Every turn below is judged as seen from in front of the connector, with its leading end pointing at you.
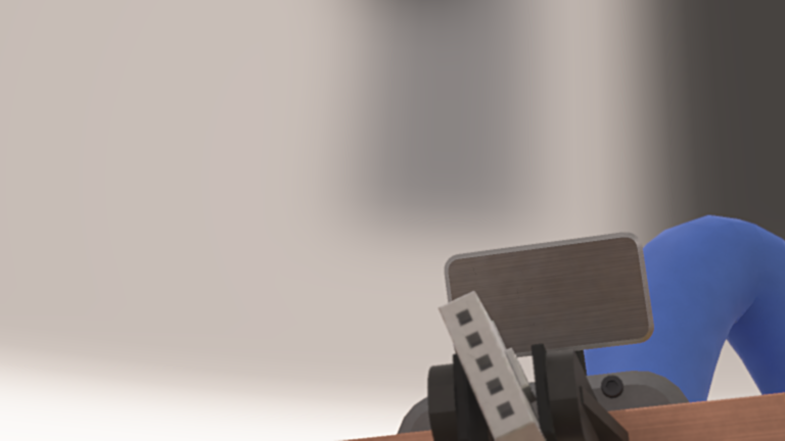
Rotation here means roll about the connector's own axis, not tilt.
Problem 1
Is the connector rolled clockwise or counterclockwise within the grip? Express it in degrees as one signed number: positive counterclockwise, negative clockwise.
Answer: +18.8
